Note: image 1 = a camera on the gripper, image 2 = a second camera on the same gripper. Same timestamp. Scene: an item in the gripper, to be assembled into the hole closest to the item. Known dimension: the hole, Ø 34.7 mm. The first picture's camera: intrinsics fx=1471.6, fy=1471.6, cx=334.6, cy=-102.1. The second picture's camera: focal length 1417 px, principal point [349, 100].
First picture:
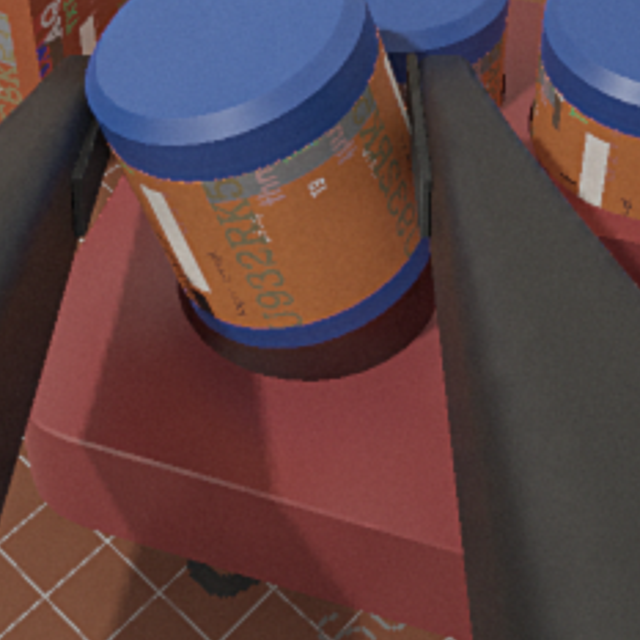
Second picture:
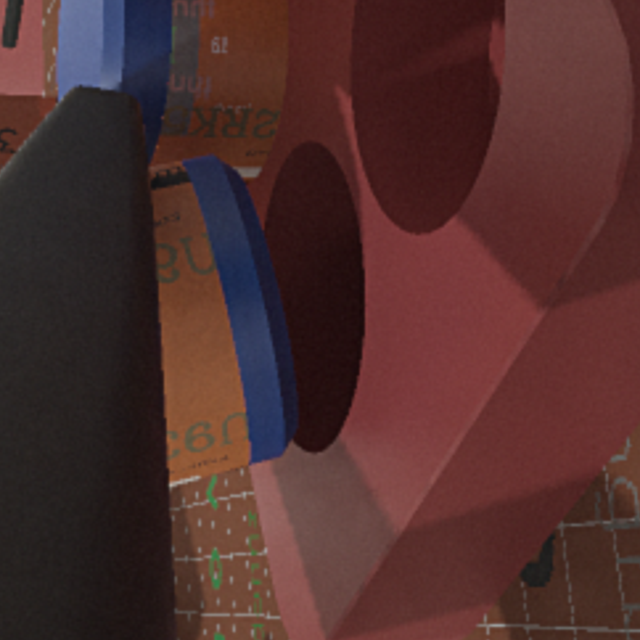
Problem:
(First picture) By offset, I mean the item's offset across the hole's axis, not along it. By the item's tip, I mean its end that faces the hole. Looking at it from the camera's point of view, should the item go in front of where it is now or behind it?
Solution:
behind
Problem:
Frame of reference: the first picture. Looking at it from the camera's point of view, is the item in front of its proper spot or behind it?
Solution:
front
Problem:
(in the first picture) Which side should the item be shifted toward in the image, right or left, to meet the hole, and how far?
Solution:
Left, 0.6 mm
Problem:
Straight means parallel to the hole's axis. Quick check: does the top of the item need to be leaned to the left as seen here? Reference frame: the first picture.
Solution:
No.
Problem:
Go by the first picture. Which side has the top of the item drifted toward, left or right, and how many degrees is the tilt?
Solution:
Left, 16°
